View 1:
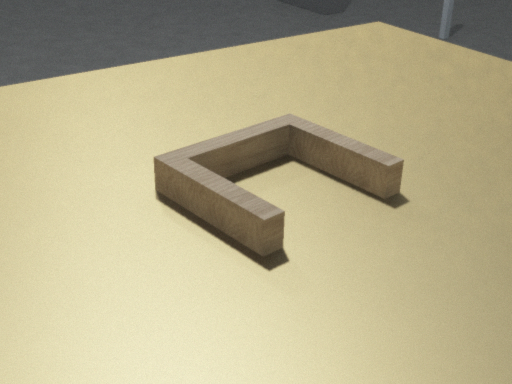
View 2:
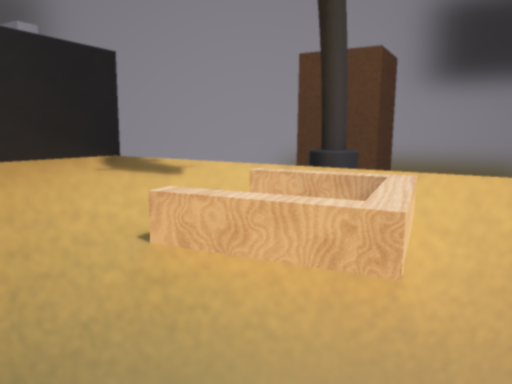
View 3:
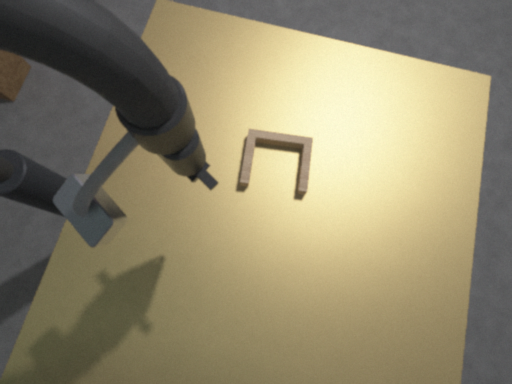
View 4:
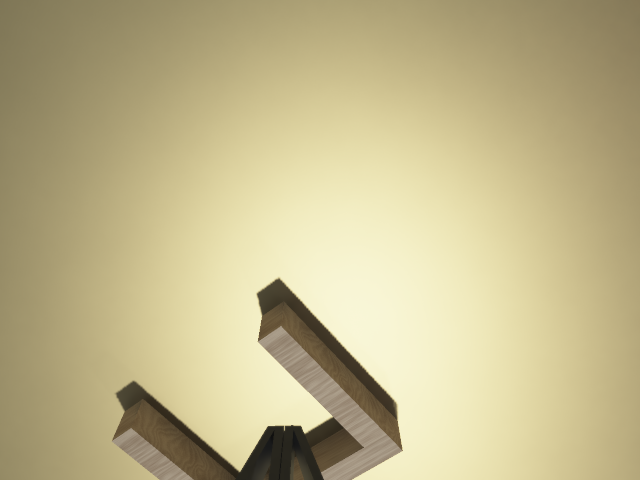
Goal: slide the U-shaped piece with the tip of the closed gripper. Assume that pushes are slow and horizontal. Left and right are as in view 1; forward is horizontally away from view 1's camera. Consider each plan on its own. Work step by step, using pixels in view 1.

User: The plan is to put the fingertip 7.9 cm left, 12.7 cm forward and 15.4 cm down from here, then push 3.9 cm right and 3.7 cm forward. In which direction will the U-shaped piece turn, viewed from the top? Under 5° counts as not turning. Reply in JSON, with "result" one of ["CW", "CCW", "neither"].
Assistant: Center of mass: (264, 167)
Path: (127, 178) to (193, 155)
Looking along the push, its line passes 3.4 cm left of the center of mass.
Pushing on the left turns it clockwise.
Answer: {"result": "CW"}

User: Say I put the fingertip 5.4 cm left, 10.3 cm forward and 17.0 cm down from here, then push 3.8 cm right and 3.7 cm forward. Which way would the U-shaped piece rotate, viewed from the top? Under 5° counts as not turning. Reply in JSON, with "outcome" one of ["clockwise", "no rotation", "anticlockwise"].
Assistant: Center of mass: (264, 167)
Path: (162, 220) to (226, 193)
The line of the push goes through the center of mass.
That leaves almost no lever to turn it.
Answer: {"outcome": "no rotation"}

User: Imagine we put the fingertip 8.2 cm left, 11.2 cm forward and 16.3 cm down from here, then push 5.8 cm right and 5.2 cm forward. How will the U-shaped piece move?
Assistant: Center of mass: (264, 167)
Path: (119, 202) to (216, 168)
Looking along the push, its line passes 2.3 cm left of the center of mass.
Pushing on the left turns it clockwise.
Answer: It slides, and turns clockwise by about 10° (seen from above).
